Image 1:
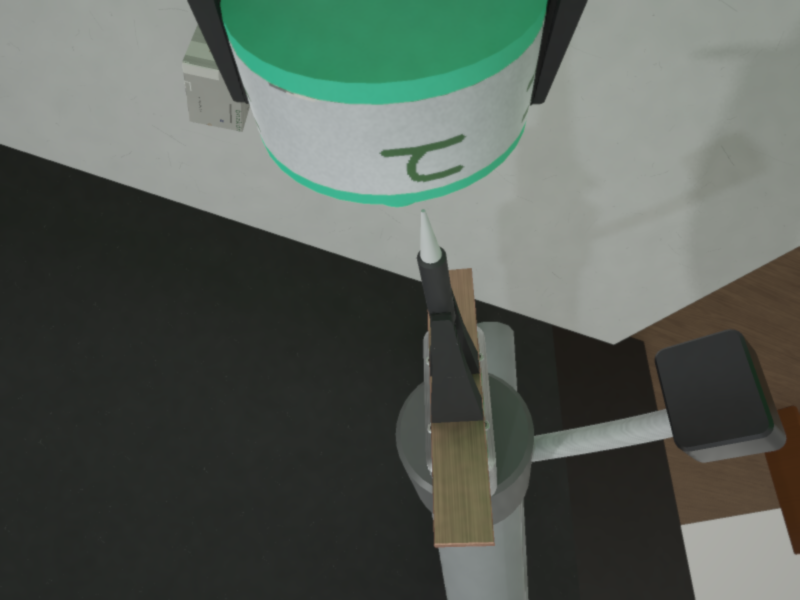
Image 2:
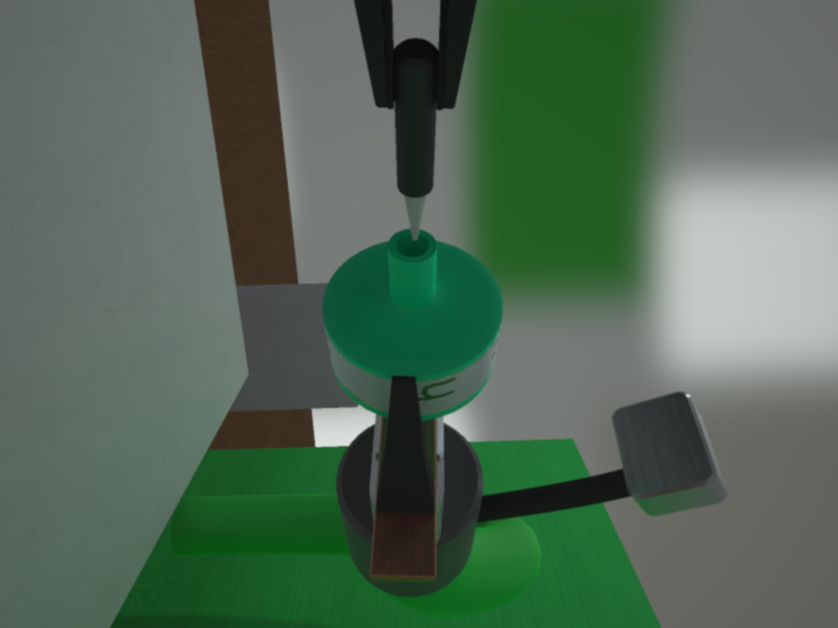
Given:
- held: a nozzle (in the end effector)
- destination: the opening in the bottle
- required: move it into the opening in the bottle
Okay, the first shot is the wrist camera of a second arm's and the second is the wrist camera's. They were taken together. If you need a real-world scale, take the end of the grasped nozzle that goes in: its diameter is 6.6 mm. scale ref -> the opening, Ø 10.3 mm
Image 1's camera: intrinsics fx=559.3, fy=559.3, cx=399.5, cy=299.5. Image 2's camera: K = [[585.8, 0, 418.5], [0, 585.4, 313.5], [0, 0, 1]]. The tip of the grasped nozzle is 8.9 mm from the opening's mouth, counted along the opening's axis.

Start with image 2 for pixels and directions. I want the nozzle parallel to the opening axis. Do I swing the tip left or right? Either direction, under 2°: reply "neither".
neither
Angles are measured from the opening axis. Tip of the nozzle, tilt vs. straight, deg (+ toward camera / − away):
-6°
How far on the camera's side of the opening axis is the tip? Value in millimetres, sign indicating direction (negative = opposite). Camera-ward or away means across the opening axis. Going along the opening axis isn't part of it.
+6.6
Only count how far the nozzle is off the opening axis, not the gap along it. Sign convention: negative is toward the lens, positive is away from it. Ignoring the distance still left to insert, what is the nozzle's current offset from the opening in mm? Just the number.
-6.6
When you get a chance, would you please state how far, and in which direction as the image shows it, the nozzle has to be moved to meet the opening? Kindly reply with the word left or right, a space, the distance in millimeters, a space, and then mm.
left 0.8 mm
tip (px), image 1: (423, 210)
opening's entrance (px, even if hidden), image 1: (398, 186)
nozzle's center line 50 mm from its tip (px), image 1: (440, 305)
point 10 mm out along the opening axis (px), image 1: (400, 211)
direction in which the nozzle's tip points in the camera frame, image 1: [-0.16, -0.54, -0.82]
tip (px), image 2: (415, 238)
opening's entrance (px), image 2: (412, 245)
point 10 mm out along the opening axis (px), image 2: (412, 220)
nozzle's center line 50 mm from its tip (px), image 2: (415, 87)
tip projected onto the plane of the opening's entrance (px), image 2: (415, 260)
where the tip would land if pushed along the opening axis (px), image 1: (422, 188)
